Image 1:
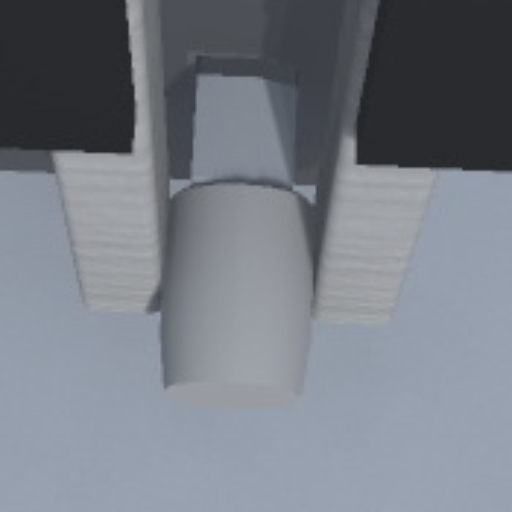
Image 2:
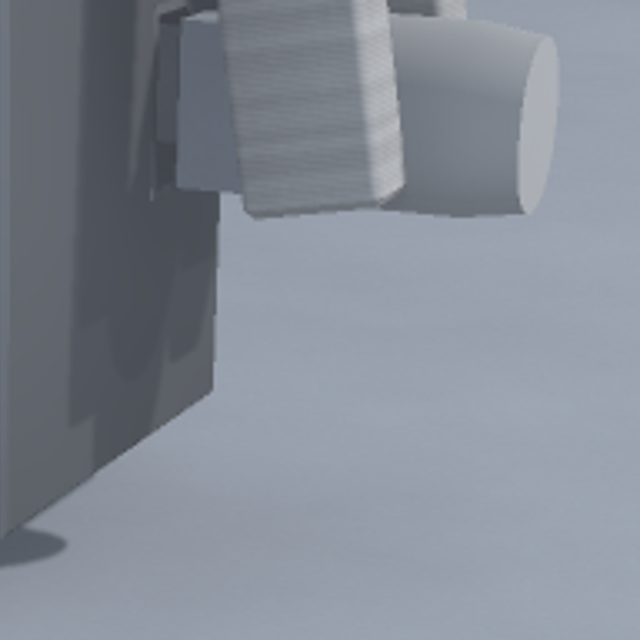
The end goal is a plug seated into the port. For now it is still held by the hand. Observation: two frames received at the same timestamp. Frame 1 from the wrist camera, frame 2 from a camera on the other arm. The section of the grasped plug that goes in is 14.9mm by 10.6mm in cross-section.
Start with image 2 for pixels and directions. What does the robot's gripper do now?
It's lined up and straight, so push it straight in.
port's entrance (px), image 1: (246, 88)
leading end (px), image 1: (246, 103)
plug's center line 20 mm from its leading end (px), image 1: (237, 277)
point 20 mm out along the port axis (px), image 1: (238, 261)
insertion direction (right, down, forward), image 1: [0.06, -0.95, 0.30]
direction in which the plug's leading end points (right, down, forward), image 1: [0.06, -0.95, 0.31]
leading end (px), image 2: (196, 96)
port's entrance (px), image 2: (177, 94)
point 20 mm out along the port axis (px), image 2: (382, 113)
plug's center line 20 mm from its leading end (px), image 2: (402, 114)
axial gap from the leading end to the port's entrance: 2 mm
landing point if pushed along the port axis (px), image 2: (177, 94)
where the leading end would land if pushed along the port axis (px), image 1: (247, 87)
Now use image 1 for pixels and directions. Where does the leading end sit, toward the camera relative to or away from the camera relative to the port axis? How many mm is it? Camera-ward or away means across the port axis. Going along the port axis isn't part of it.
0 mm
